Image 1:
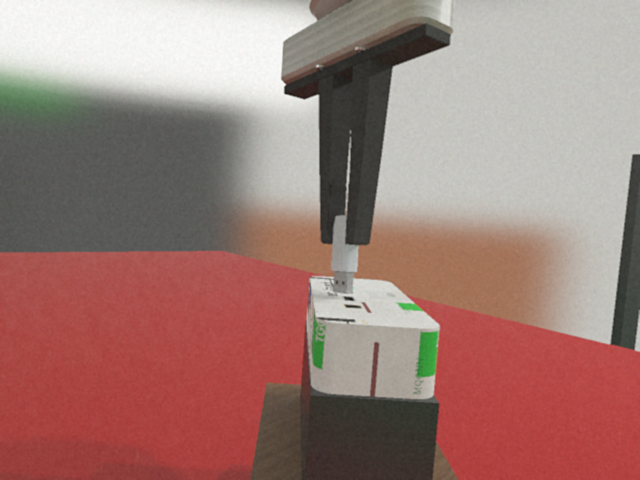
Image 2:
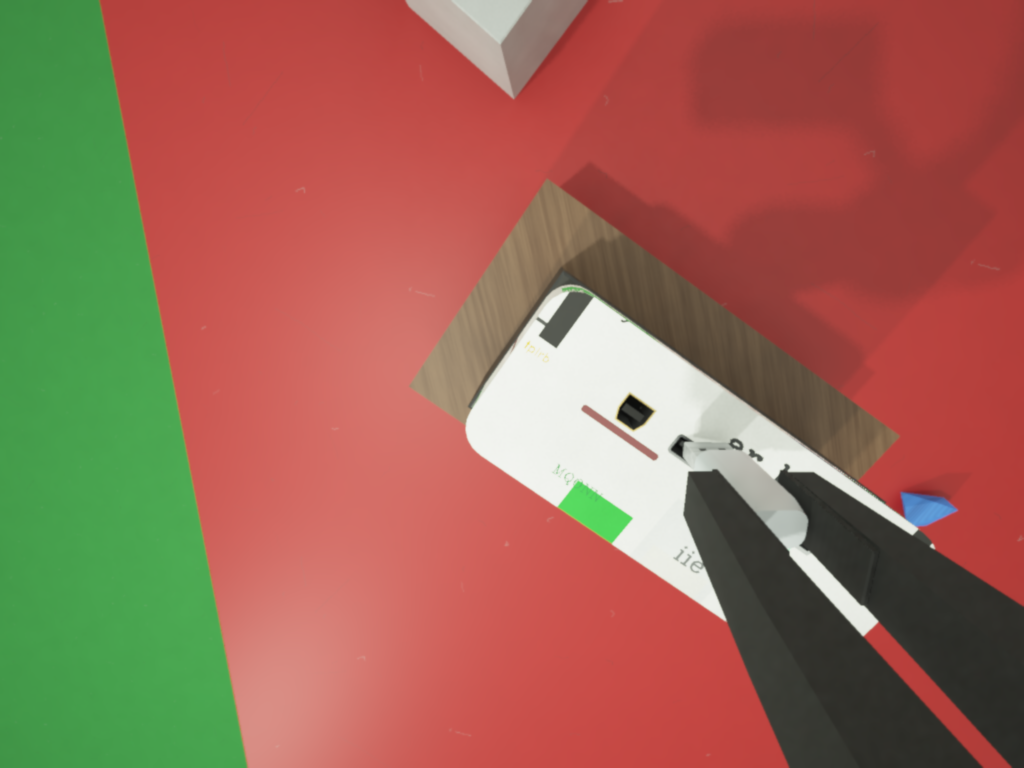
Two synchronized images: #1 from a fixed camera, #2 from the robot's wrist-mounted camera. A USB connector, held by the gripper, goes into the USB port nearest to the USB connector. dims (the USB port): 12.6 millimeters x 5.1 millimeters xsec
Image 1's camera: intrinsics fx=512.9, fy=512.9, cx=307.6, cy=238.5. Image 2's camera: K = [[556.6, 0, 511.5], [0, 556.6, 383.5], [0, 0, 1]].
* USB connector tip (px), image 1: (342,293)
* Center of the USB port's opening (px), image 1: (348,298)
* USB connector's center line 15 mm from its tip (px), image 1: (344,265)
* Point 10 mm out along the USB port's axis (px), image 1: (350,280)
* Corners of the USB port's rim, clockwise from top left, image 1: (343,296), (352,296), (354,301), (345,300)
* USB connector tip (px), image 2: (704,449)
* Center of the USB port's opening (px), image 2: (692,455)
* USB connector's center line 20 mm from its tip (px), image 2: (733,481)
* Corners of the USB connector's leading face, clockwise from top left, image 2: (683,441), (726,442), (724,456), (682,456)
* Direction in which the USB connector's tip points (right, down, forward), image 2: [-0.02, -0.28, 0.96]
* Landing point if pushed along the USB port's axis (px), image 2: (701,446)
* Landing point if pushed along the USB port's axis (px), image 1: (342,298)

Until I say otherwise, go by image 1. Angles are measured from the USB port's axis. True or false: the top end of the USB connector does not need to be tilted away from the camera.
True

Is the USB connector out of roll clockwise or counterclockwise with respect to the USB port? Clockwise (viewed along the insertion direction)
Counterclockwise
